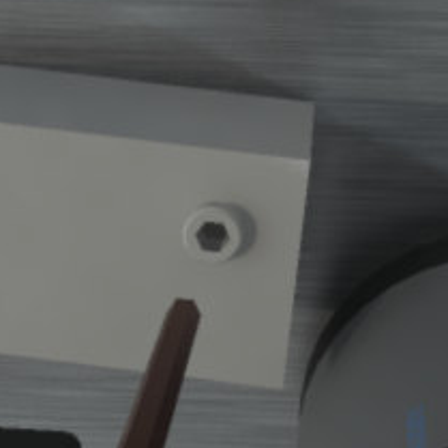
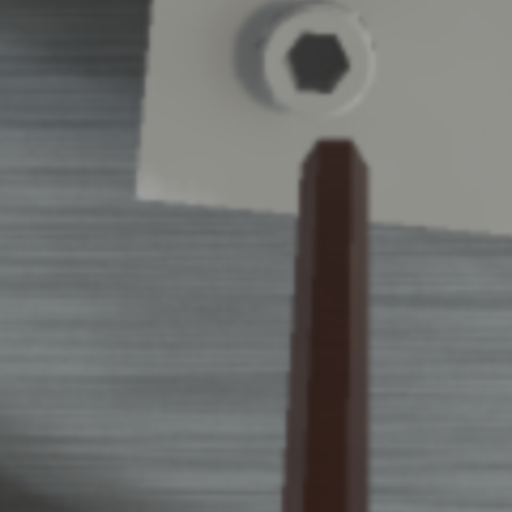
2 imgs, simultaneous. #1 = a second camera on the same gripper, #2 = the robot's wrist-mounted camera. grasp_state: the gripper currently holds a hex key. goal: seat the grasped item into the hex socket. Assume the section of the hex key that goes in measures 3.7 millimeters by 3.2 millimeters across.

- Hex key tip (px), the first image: (184, 313)
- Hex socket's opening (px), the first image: (212, 237)
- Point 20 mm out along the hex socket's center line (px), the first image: (197, 303)
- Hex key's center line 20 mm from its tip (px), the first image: (166, 369)
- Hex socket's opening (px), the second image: (316, 63)
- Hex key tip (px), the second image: (334, 164)
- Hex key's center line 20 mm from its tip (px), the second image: (330, 313)
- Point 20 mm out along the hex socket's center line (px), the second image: (316, 128)
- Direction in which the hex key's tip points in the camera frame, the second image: [0.09, -0.34, 0.93]
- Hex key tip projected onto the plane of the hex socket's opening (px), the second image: (332, 78)
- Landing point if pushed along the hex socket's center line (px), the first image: (204, 229)
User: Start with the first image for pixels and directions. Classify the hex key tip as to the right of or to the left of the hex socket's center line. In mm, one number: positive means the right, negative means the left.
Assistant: -1.2
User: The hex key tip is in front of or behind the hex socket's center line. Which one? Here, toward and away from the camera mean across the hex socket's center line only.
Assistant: In front
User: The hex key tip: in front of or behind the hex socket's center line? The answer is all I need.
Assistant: In front
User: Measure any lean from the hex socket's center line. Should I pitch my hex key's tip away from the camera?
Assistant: No.
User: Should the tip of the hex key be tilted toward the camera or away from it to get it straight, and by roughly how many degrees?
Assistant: Toward the camera, 9°
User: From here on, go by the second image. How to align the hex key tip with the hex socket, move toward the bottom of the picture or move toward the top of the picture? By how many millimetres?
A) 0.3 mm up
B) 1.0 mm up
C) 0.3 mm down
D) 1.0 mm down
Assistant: B
